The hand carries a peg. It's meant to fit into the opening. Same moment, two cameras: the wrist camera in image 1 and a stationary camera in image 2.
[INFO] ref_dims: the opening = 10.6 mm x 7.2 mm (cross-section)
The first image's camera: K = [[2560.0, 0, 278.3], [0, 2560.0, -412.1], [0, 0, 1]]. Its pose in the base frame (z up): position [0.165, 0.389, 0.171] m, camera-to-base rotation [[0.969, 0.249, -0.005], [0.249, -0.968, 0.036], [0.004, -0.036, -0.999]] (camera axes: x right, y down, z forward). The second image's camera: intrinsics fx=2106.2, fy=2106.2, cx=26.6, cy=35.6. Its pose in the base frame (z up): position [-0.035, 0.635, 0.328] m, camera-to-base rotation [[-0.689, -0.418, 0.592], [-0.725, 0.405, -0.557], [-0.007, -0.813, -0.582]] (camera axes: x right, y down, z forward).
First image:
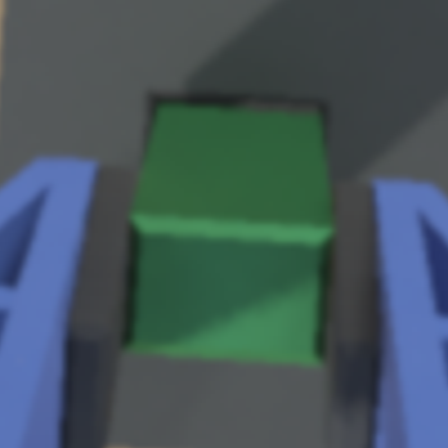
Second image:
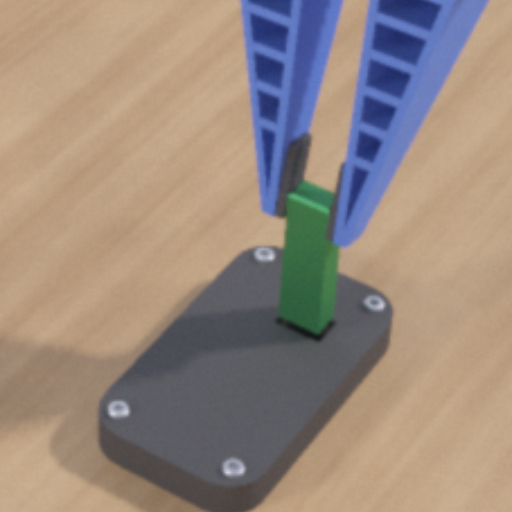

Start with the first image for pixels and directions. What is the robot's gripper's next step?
It's lined up and straight, so guide it straight in.
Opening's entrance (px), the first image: (234, 159)
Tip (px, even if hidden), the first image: (236, 161)
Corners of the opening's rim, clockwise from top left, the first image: (154, 96), (321, 107), (314, 222), (146, 211)
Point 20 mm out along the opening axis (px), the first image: (229, 227)
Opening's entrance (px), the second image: (305, 322)
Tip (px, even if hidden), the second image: (305, 318)
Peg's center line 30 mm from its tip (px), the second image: (314, 213)
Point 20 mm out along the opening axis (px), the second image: (312, 253)
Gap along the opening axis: 1.1 mm
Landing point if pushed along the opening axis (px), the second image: (305, 322)
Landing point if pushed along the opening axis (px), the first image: (236, 158)
